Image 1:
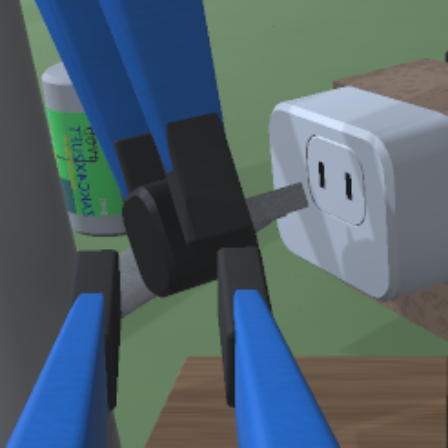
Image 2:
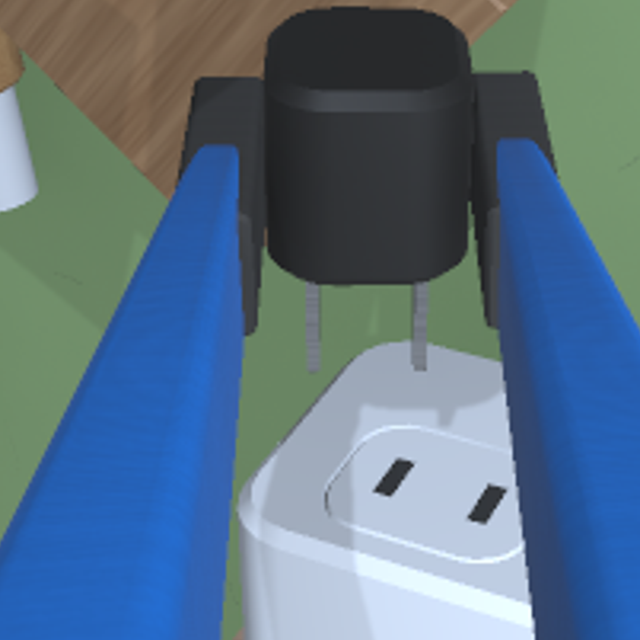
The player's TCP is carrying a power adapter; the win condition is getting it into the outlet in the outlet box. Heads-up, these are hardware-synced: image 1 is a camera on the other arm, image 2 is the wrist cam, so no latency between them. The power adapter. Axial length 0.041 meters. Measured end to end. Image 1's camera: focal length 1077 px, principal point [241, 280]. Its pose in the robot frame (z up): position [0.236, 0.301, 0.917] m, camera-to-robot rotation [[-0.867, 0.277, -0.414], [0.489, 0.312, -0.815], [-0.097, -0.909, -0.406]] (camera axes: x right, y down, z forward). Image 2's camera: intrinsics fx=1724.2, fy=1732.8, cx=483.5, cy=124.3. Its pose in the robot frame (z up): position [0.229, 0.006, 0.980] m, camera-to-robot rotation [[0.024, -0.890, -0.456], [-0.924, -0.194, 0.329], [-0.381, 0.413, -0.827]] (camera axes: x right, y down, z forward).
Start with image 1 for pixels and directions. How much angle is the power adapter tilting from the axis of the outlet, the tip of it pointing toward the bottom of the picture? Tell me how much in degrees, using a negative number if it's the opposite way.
-1

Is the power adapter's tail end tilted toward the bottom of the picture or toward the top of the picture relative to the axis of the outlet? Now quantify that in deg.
down, 1°

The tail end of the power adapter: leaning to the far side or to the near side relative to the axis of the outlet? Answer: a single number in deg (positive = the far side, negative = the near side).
1

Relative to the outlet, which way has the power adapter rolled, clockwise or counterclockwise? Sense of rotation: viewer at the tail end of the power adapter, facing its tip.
counterclockwise

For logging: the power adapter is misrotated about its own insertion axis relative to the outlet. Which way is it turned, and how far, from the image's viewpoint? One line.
counterclockwise 26 degrees

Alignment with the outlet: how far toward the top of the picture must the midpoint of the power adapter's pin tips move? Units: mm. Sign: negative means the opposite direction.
1.7

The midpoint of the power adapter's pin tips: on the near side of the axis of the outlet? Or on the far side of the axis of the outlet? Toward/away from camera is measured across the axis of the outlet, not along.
near side
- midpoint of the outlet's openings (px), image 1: [335, 180]
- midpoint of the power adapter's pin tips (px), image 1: [293, 199]
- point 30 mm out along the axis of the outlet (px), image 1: [236, 209]
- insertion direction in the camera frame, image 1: [0.87, -0.28, 0.41]
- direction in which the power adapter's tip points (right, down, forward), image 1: [0.87, -0.29, 0.40]
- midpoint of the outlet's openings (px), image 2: [440, 490]
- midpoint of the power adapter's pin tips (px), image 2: [366, 358]
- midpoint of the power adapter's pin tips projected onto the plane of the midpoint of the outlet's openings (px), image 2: [367, 480]
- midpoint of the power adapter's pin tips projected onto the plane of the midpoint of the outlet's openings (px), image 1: [354, 181]
